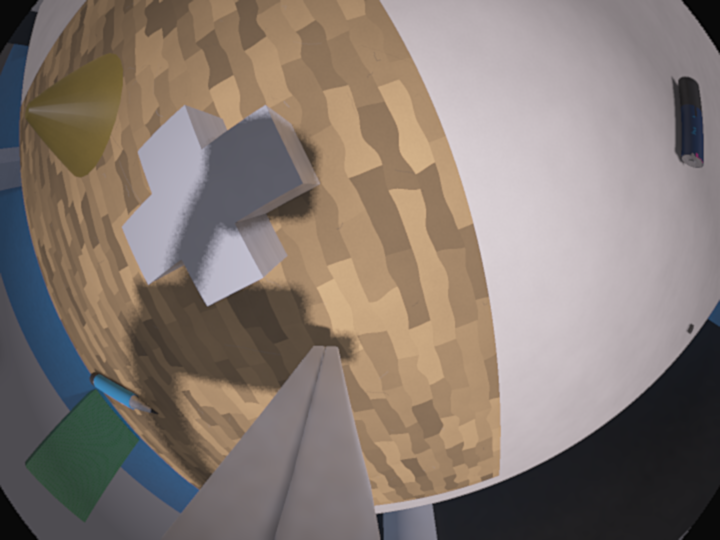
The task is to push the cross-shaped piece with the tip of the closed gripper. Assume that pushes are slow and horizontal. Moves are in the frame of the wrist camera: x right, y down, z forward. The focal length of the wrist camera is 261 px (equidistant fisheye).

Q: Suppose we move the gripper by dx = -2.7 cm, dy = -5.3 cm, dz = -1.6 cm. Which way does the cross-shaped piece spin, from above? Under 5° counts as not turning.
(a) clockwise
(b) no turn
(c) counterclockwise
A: c
